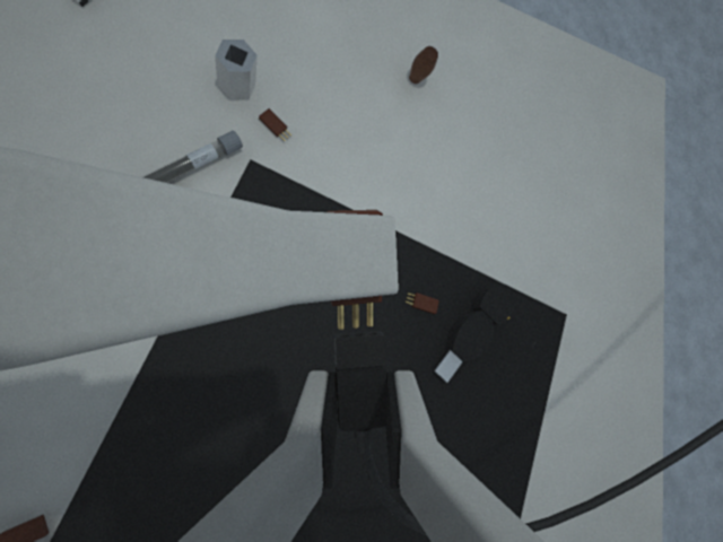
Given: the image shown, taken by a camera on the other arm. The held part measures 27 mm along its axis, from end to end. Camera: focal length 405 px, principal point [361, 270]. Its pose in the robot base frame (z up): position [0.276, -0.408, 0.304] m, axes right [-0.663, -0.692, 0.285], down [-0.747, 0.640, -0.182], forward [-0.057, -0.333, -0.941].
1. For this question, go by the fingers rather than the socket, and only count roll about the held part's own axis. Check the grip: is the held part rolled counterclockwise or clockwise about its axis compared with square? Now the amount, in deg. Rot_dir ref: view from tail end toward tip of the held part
22 degrees clockwise
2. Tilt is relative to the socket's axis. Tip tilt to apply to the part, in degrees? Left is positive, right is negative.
-2°
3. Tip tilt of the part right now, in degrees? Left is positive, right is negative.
+2°
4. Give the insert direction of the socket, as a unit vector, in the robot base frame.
[-0.77, 0.58, -0.26]
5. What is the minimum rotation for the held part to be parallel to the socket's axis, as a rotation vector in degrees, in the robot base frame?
[8, 10, -2]
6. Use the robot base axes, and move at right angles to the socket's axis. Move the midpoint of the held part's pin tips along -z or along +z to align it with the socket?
-z
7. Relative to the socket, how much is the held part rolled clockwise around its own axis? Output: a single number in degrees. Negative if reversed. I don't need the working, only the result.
-4
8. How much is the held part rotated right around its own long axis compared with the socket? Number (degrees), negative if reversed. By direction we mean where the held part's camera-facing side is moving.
4
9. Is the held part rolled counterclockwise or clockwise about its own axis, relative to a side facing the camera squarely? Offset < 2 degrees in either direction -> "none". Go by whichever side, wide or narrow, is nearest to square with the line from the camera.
counterclockwise
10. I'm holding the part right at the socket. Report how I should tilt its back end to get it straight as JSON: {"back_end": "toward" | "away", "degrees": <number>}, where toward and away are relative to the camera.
{"back_end": "away", "degrees": 12}
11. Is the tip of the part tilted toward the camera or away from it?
away
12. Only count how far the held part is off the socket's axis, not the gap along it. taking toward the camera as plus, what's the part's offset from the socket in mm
+5 mm
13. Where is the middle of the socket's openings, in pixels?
[359, 334]
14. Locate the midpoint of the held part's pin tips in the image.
[355, 326]
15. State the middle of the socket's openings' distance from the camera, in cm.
10.2 cm
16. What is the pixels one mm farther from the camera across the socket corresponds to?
1.0
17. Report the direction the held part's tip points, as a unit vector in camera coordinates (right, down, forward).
[0.01, 0.95, 0.30]
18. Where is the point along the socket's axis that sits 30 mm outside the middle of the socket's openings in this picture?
[354, 213]
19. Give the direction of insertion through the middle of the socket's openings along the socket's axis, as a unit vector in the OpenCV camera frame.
[0.04, 1.00, 0.09]
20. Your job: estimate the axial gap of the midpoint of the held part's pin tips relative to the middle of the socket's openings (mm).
3
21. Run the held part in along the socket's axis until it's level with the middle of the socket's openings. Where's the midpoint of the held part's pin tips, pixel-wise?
[356, 340]
